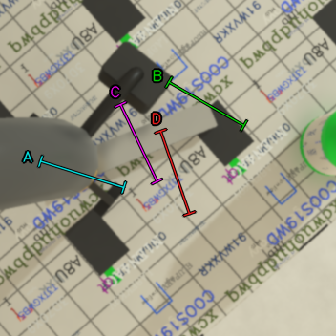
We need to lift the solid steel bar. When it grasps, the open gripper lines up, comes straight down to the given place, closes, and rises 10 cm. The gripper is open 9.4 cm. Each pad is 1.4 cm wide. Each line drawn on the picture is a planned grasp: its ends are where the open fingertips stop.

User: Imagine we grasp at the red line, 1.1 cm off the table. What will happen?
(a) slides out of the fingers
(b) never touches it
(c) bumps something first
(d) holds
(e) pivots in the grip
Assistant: c
